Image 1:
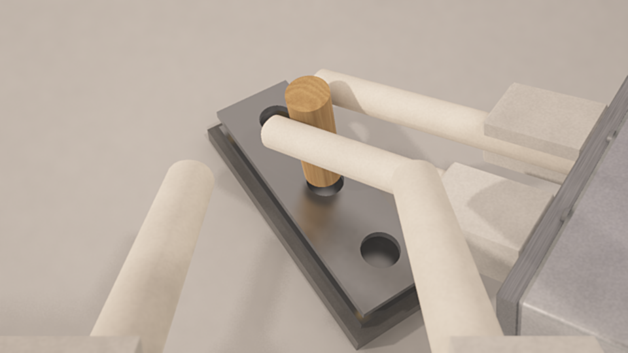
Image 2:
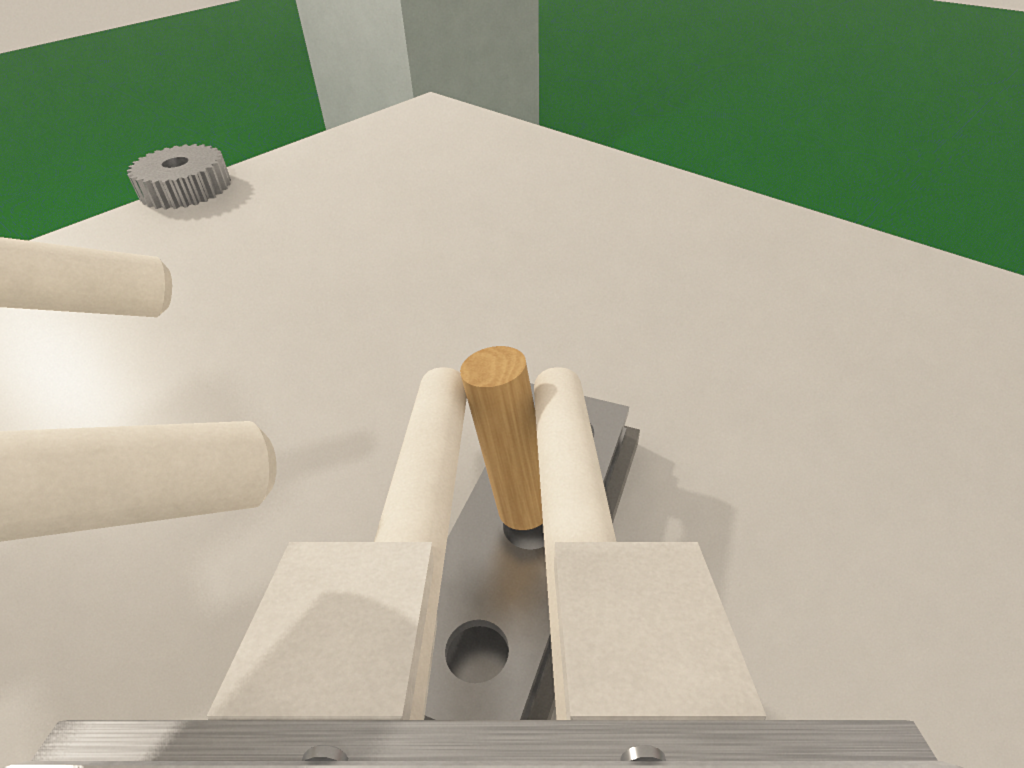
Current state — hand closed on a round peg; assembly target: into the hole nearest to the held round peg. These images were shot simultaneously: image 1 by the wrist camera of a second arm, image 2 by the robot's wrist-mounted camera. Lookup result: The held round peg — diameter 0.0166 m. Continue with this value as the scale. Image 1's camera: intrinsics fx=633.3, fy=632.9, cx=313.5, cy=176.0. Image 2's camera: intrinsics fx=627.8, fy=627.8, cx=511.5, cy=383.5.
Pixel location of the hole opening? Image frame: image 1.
(325, 179)
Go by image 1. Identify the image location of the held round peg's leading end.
(323, 170)
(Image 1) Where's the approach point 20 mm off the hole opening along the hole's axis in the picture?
(326, 153)
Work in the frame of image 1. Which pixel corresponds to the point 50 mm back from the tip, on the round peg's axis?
(308, 100)
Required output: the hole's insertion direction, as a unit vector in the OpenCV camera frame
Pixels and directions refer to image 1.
[-0.02, 0.56, 0.83]
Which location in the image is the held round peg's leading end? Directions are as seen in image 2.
(525, 507)
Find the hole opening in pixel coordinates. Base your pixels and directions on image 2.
(530, 525)
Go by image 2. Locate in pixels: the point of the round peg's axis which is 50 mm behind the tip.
(495, 378)
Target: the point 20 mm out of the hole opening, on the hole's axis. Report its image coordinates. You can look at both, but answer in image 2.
(529, 485)
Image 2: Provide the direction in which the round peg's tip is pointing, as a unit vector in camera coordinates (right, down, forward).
[0.16, 0.77, 0.62]
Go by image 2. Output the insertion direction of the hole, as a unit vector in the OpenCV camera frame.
[0.03, 0.73, 0.68]
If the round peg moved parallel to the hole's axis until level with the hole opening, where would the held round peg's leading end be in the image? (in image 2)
(526, 523)
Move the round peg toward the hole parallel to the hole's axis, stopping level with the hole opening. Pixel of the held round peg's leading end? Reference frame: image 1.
(322, 181)
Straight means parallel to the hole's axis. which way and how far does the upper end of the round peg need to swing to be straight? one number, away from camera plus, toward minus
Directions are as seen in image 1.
+4°
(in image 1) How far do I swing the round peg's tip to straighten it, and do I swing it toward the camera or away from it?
4°, toward the camera
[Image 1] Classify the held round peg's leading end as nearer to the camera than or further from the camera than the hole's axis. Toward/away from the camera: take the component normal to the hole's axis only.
nearer
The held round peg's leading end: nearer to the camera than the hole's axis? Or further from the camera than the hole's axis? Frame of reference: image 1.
nearer
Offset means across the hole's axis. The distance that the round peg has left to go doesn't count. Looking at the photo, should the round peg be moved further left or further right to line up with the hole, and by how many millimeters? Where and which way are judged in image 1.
Further right, 1.3 mm
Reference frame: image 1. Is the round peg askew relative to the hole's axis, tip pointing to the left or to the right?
right
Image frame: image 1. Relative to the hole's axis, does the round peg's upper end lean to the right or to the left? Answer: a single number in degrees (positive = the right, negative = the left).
-8
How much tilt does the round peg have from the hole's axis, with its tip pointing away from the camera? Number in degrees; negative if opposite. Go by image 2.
-4
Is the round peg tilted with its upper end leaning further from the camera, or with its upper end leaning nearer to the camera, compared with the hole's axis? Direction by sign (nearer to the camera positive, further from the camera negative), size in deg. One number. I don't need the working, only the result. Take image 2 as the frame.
-4
